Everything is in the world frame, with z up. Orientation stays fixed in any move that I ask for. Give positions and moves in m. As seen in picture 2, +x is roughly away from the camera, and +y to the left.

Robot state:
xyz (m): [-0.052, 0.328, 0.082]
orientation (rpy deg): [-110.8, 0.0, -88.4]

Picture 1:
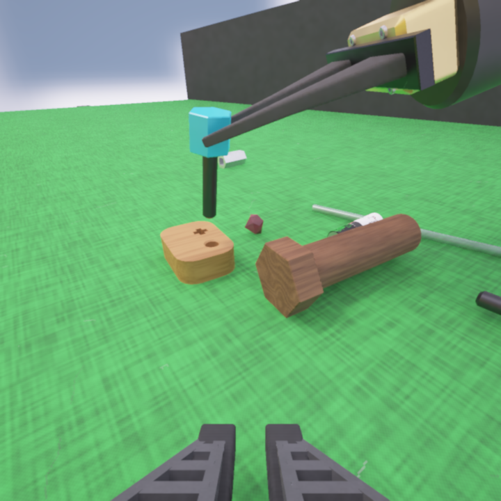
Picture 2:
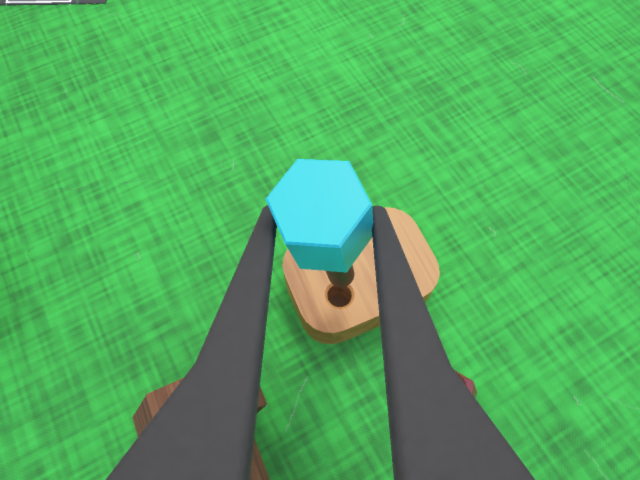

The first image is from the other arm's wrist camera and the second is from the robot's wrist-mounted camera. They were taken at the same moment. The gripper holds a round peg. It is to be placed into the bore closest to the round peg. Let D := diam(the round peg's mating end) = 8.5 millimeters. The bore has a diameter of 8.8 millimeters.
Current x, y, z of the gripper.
[-0.052, 0.328, 0.082]
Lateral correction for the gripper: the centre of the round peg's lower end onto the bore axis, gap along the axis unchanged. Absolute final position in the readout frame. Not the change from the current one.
[-0.052, 0.328, 0.082]
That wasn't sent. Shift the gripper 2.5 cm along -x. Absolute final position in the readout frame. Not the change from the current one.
[-0.077, 0.328, 0.082]
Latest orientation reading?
[-110.8, 0.0, -88.4]
